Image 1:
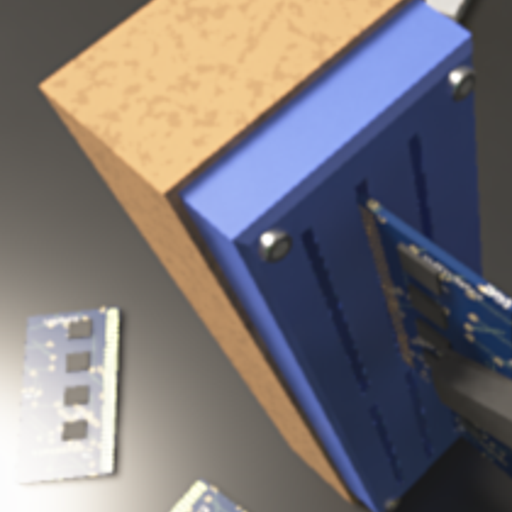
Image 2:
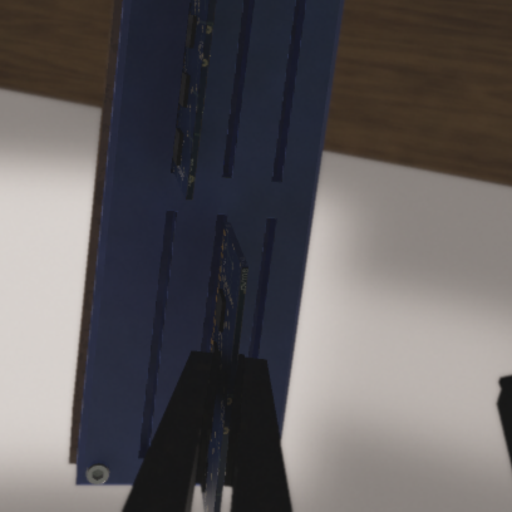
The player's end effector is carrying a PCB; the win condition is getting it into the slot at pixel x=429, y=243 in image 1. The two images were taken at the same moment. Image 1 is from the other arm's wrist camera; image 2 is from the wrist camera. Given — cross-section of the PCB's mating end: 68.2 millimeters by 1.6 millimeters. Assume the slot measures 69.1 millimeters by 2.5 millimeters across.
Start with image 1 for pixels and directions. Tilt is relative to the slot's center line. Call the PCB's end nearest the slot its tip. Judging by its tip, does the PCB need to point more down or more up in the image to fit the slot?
up
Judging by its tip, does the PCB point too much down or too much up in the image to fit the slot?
down
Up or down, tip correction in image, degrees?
Up 2.8°
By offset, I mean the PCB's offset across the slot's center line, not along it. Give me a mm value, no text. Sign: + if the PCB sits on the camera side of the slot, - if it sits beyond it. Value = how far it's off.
6.0
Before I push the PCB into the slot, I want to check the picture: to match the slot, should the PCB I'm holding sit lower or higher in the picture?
higher
